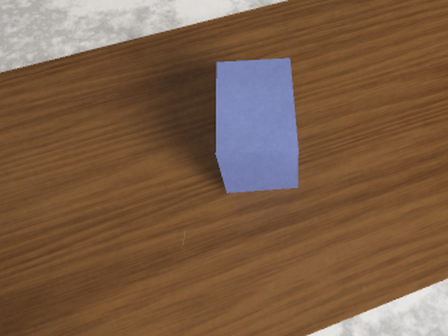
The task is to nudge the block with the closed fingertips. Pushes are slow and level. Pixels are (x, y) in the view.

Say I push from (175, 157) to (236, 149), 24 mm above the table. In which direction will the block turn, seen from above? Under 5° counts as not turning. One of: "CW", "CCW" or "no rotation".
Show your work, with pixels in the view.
In the view, it goes mostly right.
The center of mass is at (258, 126).
The push's line passes below the center of mass.
Pushing right, below the center of mass, turns it counterclockwise.
Answer: CCW
